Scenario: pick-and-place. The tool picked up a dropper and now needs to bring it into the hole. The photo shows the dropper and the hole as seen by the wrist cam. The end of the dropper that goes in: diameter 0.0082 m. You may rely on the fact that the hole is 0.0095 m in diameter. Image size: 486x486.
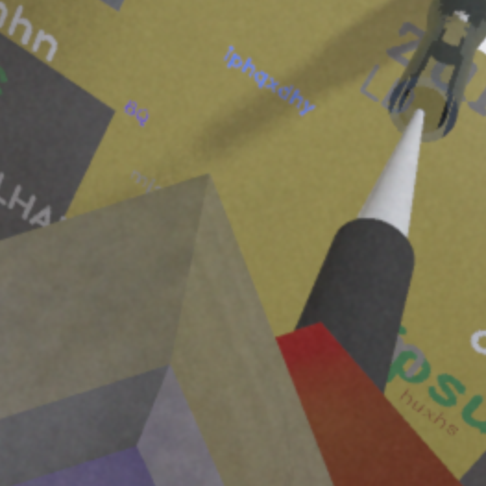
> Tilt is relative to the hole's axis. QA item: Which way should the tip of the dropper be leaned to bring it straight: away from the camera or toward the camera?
The tip should be leaned 3.3° away from the camera.

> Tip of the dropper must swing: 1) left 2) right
2

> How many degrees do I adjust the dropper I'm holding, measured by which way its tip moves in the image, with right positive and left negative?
1.8°

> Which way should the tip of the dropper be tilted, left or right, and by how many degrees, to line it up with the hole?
Right, 1.8 degrees
